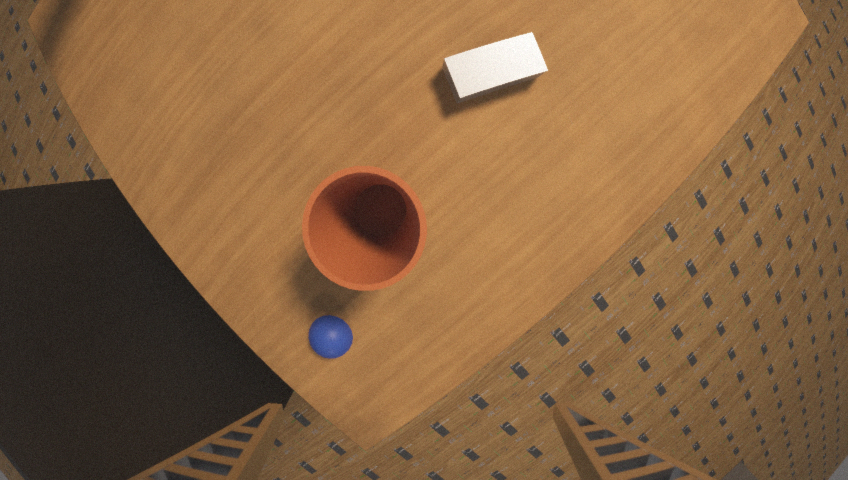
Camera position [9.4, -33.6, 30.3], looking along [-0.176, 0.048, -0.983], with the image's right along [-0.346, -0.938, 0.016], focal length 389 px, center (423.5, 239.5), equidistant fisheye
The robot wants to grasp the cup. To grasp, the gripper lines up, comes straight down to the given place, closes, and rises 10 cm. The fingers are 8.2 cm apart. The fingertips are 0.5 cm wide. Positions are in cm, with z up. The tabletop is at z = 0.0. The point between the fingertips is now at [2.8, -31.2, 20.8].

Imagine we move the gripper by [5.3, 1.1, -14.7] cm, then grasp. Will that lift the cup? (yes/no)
yes

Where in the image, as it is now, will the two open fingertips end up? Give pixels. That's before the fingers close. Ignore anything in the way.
[308, 208] and [437, 207]

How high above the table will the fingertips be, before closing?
6.1 cm
